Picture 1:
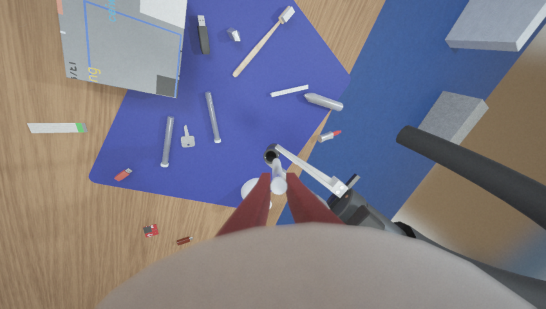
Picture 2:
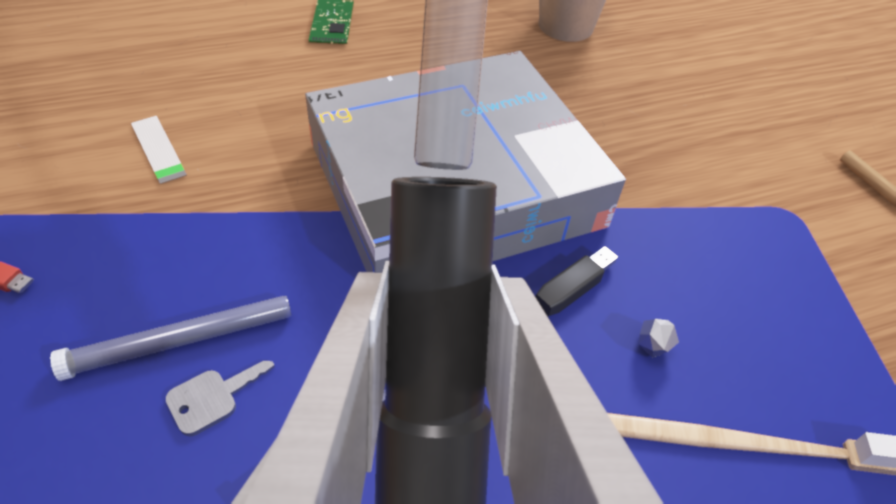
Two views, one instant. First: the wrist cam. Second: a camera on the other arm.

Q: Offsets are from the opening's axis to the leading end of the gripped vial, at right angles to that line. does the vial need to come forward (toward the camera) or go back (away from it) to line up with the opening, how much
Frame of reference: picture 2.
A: back, 9.4 mm
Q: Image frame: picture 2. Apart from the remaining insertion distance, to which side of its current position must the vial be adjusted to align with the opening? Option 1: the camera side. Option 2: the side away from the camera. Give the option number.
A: 2
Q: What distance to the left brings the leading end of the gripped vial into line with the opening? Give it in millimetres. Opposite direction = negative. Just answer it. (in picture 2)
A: -0.4
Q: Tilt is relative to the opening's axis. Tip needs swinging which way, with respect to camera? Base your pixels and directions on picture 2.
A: Toward the camera.
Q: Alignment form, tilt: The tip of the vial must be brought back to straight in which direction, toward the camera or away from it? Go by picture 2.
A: The tip must be brought back 3° toward the camera.
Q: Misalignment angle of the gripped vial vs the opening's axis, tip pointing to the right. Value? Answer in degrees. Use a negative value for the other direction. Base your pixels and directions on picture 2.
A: -2
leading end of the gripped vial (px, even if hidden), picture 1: [276, 162]
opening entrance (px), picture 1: [270, 156]
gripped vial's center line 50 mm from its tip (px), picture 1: [277, 172]
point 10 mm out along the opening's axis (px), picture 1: [270, 157]
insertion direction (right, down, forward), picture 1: [0.07, -0.14, 0.99]
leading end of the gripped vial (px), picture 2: [442, 165]
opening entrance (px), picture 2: [444, 181]
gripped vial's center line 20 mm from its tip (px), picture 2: [453, 39]
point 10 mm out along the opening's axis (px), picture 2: [446, 124]
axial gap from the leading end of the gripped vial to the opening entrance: 3.3 mm
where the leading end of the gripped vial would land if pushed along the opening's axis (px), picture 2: [441, 185]
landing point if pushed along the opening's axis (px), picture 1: [276, 161]
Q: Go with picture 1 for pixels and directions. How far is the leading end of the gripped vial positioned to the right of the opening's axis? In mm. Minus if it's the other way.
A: 7.1
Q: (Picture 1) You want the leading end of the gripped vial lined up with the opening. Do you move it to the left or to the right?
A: left
